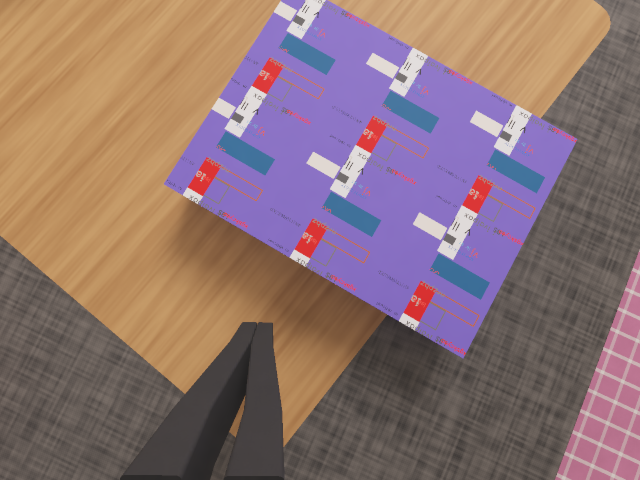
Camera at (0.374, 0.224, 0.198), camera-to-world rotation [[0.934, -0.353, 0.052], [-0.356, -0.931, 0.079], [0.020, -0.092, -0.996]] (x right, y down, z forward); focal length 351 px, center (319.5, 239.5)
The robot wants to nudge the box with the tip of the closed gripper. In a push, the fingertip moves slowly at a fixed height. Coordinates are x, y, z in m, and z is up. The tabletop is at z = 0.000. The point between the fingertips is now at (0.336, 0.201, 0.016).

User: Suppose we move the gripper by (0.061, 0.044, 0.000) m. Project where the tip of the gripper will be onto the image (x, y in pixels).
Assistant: (338, 219)

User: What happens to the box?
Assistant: It slides along with almost no turn.
